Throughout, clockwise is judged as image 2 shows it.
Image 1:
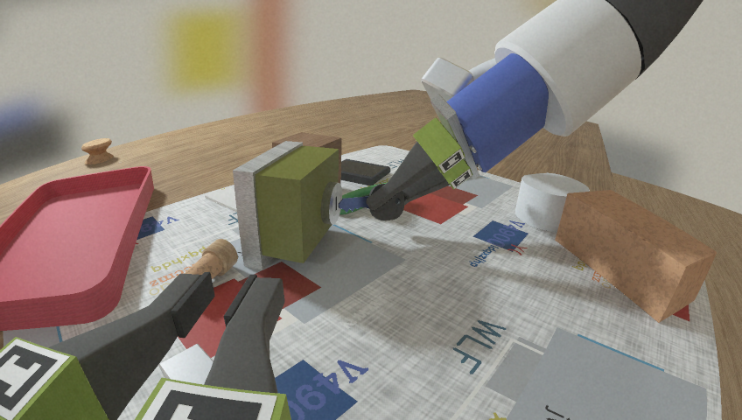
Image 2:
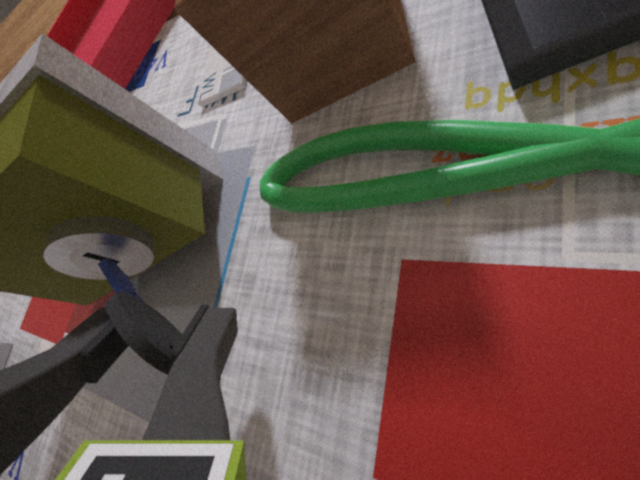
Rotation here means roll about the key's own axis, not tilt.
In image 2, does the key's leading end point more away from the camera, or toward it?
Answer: Away
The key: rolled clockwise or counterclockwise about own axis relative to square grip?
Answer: Counterclockwise
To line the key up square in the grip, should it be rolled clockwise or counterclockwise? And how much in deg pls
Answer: Clockwise, 24°
